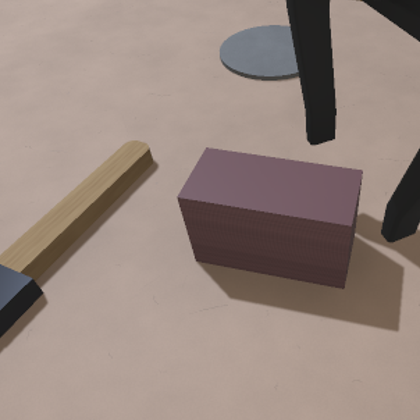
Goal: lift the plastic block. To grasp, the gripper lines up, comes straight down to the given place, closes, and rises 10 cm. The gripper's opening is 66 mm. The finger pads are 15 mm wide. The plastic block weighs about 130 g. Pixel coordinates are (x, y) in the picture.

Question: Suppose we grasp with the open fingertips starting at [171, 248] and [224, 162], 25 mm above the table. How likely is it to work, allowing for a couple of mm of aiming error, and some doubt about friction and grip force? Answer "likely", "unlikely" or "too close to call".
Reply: likely
